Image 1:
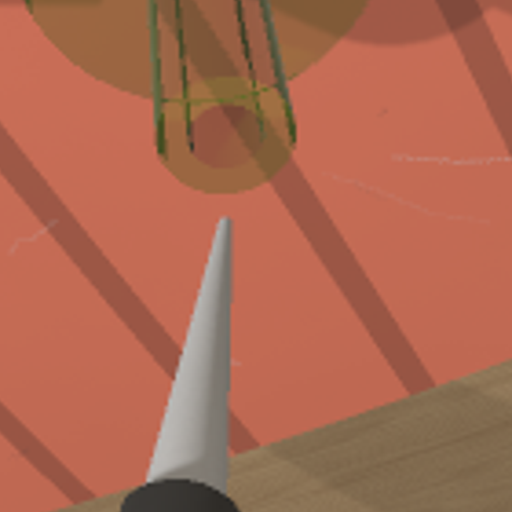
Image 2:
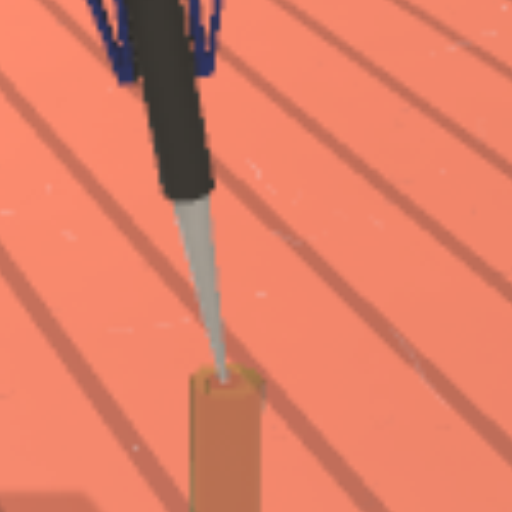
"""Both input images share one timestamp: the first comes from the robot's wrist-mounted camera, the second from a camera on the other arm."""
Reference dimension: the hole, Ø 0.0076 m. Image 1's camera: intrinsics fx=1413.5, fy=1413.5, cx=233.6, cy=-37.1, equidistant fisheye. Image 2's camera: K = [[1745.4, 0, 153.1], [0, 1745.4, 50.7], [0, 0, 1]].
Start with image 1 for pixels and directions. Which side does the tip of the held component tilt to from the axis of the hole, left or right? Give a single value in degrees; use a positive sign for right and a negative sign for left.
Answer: 9
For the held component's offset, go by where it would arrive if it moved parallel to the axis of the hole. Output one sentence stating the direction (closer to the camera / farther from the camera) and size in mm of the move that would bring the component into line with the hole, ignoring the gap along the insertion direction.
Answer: Move it 8 mm closer to the camera.
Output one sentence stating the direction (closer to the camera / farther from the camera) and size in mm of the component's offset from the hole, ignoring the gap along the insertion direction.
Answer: The component is 8 mm farther from the camera.
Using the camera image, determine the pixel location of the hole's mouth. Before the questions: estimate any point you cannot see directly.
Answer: [226, 136]
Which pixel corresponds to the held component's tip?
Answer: [226, 222]
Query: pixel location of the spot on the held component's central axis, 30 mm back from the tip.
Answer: [193, 440]
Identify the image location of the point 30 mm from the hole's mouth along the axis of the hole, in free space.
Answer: [253, 338]
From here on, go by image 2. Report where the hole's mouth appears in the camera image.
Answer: [225, 380]
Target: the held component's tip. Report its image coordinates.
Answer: [224, 381]
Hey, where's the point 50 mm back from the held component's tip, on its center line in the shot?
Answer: [177, 130]
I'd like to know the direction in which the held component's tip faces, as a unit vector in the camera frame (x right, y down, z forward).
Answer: [0.18, 0.94, 0.29]
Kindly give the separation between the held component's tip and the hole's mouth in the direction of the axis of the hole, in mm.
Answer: 4 mm
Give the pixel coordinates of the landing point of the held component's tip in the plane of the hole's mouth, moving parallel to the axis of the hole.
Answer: [224, 399]
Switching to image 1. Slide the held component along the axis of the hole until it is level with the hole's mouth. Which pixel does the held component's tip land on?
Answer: [223, 199]
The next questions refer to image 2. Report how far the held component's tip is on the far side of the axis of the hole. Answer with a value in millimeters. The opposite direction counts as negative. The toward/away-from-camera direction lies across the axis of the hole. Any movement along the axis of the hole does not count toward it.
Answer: -8
